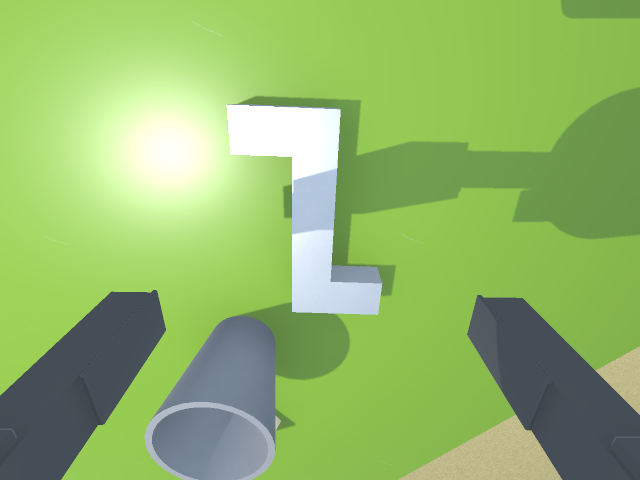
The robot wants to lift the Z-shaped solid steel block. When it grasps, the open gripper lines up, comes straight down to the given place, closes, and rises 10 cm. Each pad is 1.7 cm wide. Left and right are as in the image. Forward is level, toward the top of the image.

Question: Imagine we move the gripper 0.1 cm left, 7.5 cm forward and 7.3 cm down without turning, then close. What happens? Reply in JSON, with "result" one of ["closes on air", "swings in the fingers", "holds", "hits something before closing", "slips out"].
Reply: {"result": "closes on air"}

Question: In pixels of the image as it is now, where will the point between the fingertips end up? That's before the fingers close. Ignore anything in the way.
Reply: (317, 78)

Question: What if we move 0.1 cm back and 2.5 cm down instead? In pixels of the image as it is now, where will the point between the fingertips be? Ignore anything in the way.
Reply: (317, 277)

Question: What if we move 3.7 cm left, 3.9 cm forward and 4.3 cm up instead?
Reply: (96, 279)

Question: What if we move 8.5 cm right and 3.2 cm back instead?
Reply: (540, 380)

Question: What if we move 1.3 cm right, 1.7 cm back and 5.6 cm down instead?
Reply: (343, 273)
